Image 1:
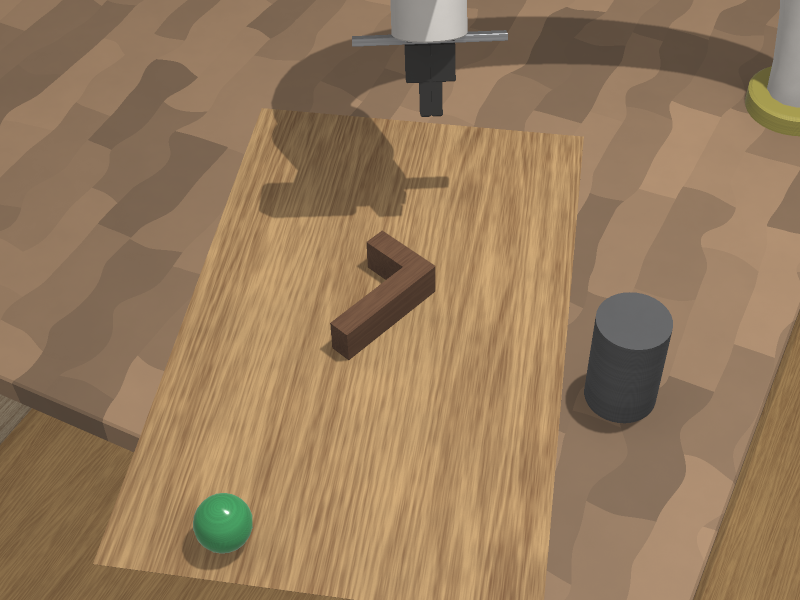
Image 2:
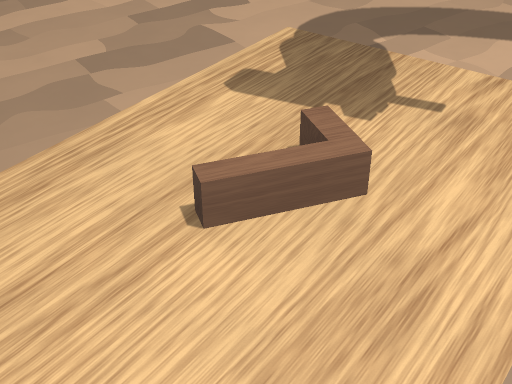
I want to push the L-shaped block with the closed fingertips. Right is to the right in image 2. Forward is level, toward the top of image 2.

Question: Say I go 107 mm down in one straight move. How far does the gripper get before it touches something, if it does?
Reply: All the way
